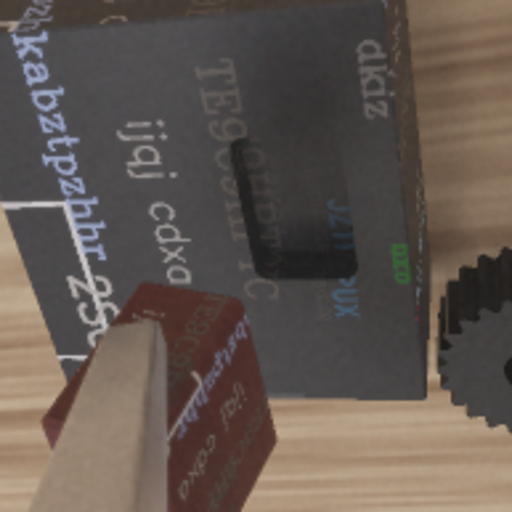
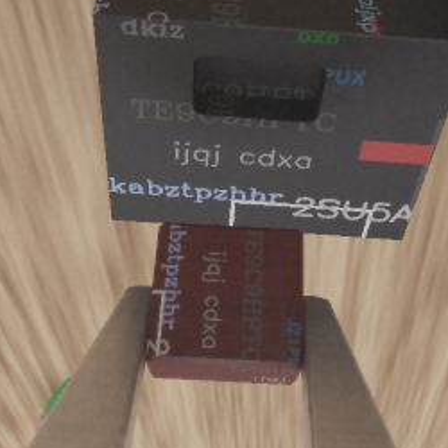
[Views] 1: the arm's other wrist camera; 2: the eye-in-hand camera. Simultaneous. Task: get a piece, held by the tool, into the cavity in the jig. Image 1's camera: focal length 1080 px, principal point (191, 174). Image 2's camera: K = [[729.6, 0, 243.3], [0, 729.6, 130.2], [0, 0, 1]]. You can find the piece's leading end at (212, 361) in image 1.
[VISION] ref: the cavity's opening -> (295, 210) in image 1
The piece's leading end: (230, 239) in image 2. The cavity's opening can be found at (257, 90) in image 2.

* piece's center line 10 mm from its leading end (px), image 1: (179, 415)
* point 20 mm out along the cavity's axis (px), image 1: (278, 292)
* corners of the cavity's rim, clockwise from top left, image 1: (226, 138), (338, 132), (359, 278), (256, 280)
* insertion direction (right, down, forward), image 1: [0.20, -0.59, 0.79]
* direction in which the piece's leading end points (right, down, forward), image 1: [0.44, -0.58, 0.68]
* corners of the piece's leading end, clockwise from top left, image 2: (163, 222), (300, 229), (292, 255), (166, 249)
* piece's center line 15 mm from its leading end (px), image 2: (226, 314)
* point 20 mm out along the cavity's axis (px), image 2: (255, 153)
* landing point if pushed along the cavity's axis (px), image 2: (238, 108)
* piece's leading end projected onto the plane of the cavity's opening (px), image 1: (255, 192)
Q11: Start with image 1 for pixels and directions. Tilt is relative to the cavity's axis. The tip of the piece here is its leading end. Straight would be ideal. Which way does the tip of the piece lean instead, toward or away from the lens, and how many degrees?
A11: Toward the lens, 6°
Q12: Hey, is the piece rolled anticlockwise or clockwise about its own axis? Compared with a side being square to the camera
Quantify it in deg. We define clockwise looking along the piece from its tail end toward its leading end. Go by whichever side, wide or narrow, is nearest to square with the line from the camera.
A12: 33 degrees anticlockwise
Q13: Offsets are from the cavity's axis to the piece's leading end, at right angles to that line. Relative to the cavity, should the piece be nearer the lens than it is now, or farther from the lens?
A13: Farther
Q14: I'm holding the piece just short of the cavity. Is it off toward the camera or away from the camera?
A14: It's off toward the camera.
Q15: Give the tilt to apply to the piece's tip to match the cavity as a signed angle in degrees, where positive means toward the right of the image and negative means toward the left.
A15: -14°
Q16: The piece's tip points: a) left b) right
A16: b
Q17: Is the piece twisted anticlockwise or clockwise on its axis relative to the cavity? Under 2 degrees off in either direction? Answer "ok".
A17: ok
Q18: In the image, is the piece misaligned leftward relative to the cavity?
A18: Yes
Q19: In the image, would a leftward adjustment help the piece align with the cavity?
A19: No
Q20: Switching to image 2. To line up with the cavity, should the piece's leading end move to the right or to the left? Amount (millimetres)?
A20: 4.3 mm right
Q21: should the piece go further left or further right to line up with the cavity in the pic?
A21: further right
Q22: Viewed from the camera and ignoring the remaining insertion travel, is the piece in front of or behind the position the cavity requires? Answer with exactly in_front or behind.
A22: behind
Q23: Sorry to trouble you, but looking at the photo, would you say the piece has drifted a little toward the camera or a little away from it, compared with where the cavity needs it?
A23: away
